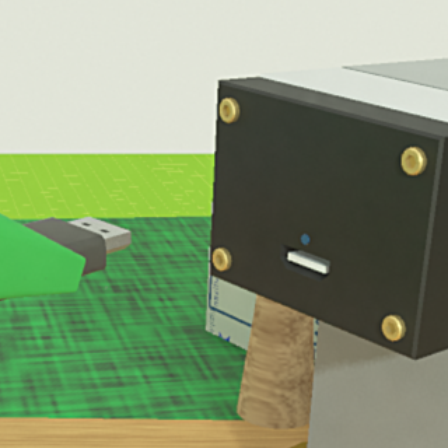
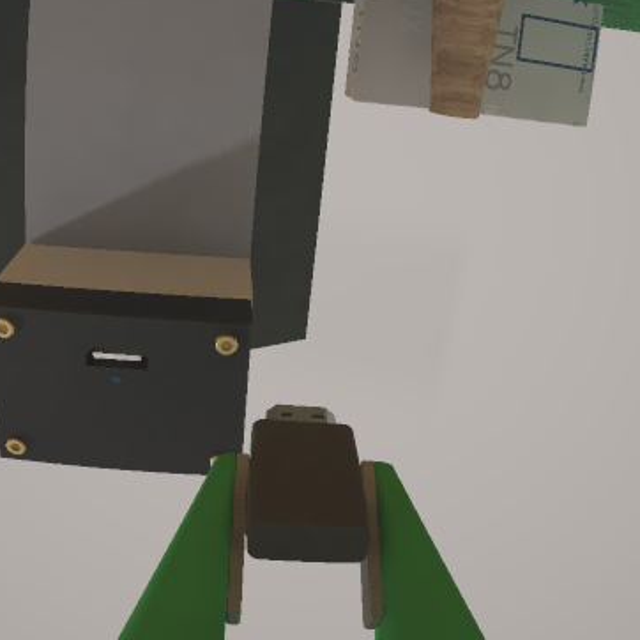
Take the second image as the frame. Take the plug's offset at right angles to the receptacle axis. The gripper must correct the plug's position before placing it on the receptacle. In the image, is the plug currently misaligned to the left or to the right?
To the right

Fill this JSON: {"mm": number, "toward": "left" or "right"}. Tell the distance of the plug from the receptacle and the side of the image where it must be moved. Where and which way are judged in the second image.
{"mm": 40.3, "toward": "left"}

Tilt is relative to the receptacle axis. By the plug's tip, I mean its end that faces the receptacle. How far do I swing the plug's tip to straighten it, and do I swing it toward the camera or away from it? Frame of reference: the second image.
3°, toward the camera

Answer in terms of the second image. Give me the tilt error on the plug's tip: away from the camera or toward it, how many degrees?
Away from the camera, 3°

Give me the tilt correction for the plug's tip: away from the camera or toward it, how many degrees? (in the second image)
Toward the camera, 3°

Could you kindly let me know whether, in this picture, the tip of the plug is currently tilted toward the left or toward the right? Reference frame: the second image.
The tip is tilted toward the right.

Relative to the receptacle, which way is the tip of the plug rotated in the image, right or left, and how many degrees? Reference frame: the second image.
Right, 4 degrees

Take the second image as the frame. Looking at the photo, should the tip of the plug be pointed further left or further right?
It should be pointed further left.
